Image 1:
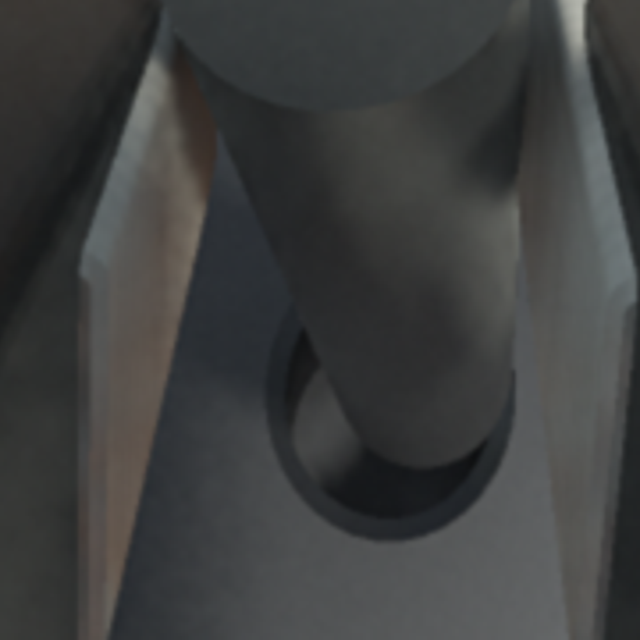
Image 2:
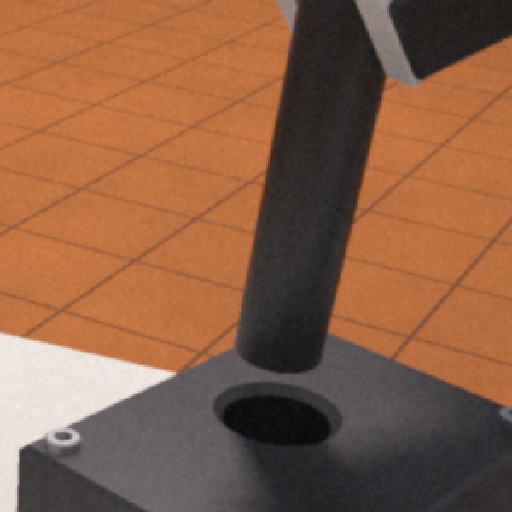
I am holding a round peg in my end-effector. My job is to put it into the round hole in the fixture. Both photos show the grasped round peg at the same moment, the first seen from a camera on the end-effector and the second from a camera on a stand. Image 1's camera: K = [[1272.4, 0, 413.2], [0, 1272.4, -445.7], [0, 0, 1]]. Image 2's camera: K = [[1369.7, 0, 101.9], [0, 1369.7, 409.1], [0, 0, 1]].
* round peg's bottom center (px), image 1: (422, 356)
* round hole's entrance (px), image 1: (391, 384)
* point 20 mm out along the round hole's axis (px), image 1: (398, 336)
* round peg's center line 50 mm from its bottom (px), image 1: (388, 173)
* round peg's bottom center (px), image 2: (277, 349)
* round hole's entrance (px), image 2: (277, 412)
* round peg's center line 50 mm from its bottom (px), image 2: (330, 96)
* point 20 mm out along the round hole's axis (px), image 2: (291, 318)
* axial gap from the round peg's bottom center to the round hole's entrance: 0.0123 m
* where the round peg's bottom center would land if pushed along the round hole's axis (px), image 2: (269, 407)
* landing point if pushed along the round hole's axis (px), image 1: (415, 384)

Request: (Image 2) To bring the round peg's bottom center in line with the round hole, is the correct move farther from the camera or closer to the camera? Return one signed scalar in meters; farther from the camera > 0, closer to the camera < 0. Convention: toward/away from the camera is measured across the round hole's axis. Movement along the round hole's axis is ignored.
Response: -0.0018

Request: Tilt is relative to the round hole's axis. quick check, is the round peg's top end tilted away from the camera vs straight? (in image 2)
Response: no

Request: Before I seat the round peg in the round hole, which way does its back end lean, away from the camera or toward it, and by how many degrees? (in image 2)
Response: Toward the camera, by 4 degrees.

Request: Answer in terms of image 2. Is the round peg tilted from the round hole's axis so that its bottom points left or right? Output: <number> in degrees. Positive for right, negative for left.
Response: -3
